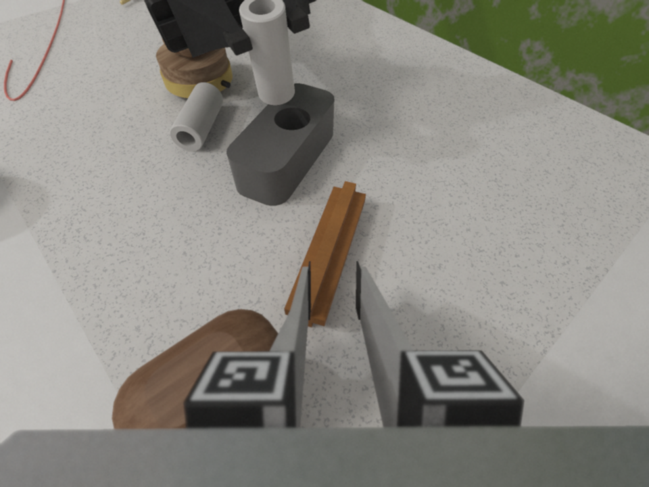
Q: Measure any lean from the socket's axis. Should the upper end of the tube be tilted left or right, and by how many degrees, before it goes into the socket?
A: Right, 3 degrees
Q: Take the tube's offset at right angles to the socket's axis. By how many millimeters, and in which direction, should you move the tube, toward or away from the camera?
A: 5 mm toward the camera
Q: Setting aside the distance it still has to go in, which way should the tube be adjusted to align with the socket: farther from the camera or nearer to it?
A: Nearer
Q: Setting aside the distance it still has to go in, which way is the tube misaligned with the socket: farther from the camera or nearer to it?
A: Farther
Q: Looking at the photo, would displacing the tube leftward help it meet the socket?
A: No
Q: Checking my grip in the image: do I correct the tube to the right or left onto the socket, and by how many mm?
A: Right, 9 mm
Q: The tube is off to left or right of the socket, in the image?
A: Left
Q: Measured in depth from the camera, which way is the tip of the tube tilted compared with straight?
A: Away from the camera
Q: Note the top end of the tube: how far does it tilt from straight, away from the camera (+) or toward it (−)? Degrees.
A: -8°
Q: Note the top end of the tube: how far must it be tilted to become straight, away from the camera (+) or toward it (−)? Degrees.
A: 8°
